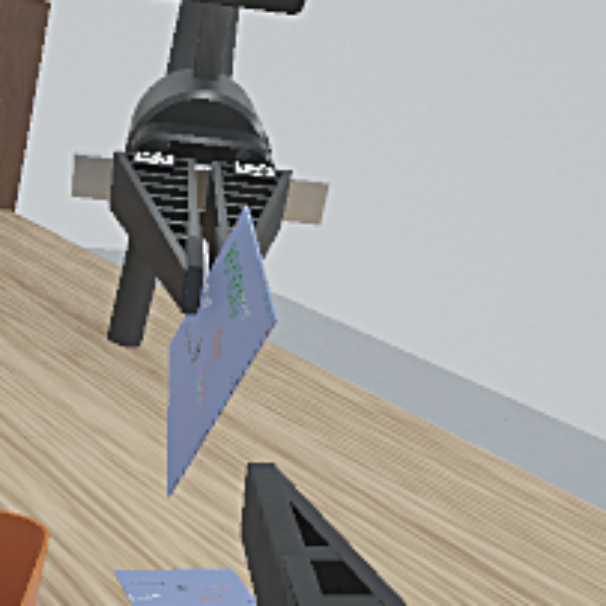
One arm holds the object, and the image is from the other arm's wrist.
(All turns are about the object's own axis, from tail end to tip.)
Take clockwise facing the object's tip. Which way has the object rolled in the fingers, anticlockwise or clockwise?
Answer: Clockwise
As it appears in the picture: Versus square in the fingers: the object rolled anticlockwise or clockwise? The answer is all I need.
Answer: Clockwise
